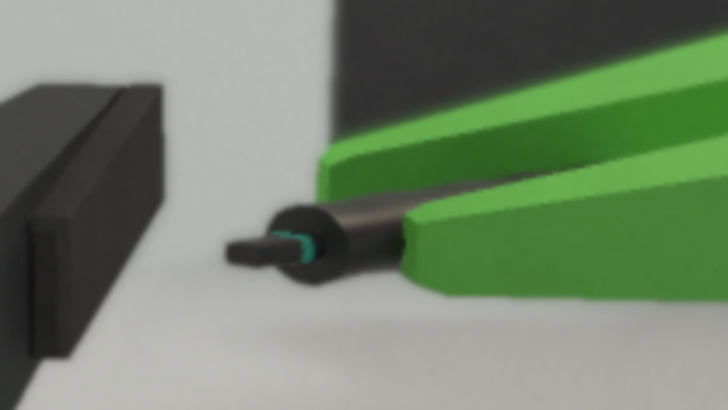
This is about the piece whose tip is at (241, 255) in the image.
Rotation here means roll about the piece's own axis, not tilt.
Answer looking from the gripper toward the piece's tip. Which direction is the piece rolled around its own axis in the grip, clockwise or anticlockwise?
clockwise
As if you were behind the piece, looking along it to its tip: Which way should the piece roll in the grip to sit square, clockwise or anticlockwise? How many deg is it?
11° anticlockwise
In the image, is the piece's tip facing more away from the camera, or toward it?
toward
